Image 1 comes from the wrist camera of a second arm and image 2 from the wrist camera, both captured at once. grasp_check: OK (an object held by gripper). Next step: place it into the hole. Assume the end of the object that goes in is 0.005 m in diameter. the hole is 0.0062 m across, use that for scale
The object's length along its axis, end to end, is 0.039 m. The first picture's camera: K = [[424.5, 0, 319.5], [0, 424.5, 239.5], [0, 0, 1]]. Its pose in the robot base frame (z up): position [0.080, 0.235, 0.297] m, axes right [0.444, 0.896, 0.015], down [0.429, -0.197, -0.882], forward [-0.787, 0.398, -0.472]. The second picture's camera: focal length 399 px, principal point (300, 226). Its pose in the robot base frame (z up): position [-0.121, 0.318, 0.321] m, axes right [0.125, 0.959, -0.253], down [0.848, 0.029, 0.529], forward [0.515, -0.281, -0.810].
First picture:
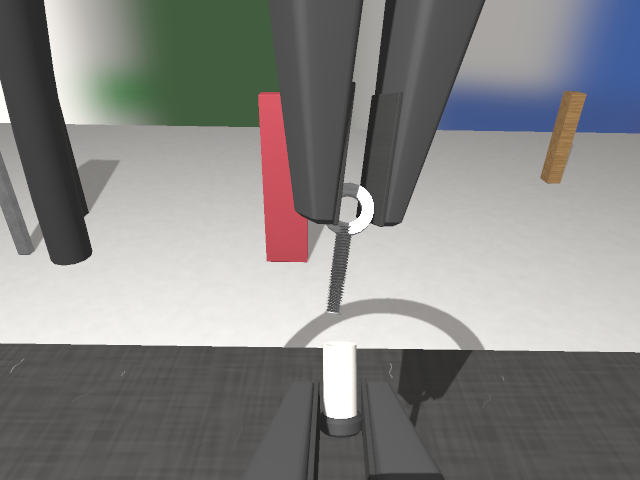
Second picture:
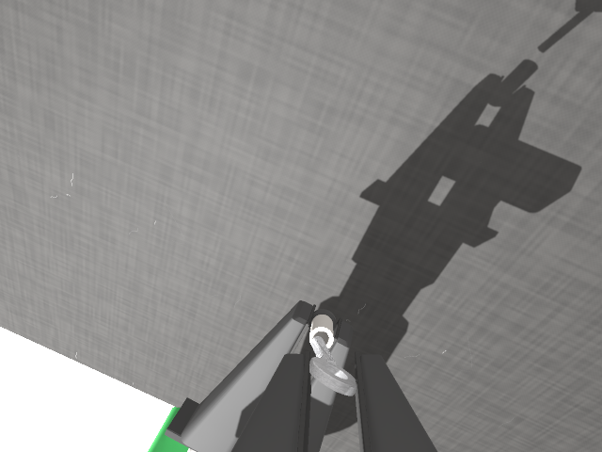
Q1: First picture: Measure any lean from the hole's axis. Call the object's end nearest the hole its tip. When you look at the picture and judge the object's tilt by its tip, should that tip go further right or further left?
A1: The tip should go further right.
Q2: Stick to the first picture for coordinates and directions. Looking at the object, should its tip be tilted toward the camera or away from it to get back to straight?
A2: away
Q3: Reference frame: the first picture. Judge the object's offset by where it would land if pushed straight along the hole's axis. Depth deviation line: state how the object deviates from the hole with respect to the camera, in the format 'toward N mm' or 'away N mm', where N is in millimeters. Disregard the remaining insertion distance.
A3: away 0.7 mm
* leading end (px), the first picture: (332, 313)
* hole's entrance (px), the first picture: (339, 344)
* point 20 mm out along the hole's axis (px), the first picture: (338, 273)
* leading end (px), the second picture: (317, 342)
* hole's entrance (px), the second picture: (321, 338)
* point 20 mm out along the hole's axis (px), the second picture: (320, 357)
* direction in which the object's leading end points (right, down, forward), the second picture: [-0.11, -0.03, 0.99]
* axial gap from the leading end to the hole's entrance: 8.6 mm
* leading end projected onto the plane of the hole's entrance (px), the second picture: (318, 335)
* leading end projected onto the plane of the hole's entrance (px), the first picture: (333, 343)
